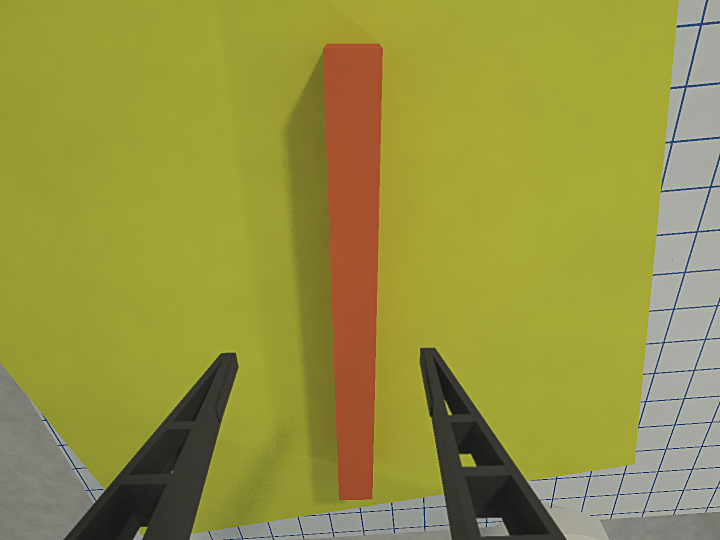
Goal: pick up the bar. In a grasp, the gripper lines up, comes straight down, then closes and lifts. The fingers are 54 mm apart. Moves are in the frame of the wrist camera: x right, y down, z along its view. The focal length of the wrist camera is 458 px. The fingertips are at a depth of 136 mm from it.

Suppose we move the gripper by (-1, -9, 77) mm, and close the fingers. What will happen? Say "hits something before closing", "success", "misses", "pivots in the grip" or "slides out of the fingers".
success

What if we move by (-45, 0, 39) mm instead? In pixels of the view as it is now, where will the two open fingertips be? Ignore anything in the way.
(146, 339) and (288, 336)

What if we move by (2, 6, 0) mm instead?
(244, 380) and (426, 376)
